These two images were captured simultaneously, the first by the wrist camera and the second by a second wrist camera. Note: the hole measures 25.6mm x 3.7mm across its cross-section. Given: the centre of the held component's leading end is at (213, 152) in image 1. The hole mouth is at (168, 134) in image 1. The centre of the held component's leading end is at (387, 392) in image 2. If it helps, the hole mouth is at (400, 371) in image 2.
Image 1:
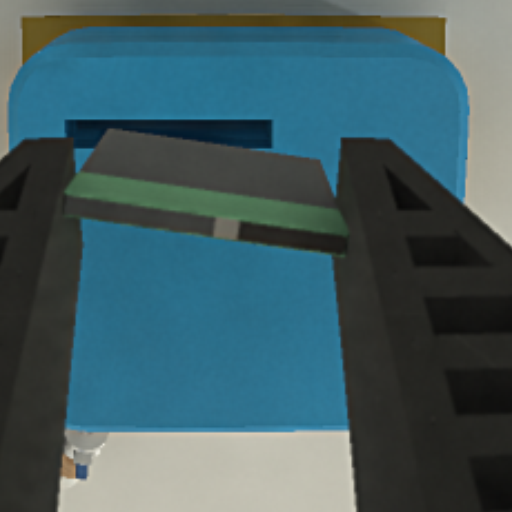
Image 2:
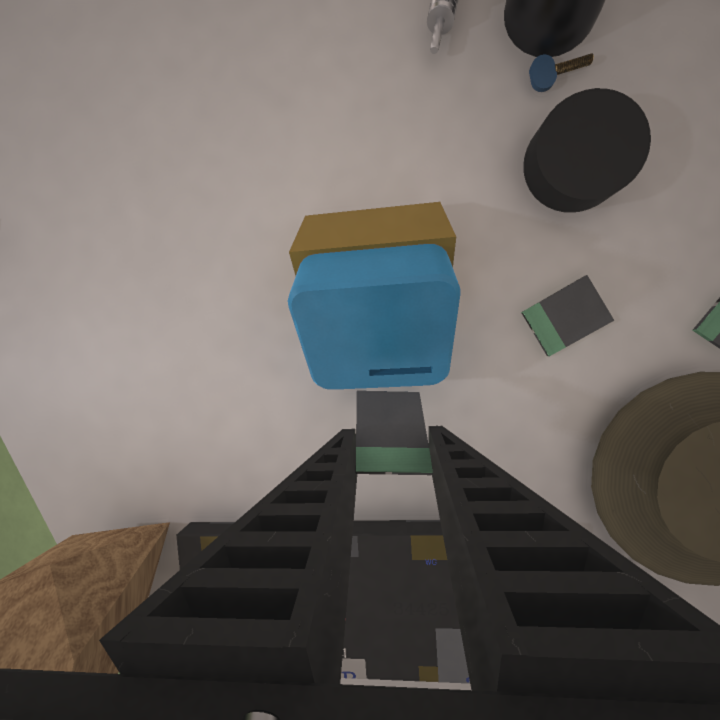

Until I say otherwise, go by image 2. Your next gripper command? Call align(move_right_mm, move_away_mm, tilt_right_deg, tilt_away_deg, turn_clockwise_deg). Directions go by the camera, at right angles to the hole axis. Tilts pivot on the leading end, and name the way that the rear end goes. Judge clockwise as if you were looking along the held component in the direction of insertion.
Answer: align(5.3, 0.0, -2, -1, -8)
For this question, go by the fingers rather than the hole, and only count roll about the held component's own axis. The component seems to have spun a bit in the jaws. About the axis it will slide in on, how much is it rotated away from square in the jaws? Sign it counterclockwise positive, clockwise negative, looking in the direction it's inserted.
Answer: -8°
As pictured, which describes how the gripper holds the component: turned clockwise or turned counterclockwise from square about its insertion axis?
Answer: It's held turned clockwise from square.
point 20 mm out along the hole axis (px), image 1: (162, 170)
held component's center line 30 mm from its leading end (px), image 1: (206, 219)
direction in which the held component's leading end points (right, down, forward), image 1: [0.03, -0.21, 0.98]
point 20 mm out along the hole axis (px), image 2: (403, 411)
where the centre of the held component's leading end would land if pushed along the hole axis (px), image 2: (387, 372)
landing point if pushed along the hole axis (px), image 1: (212, 134)
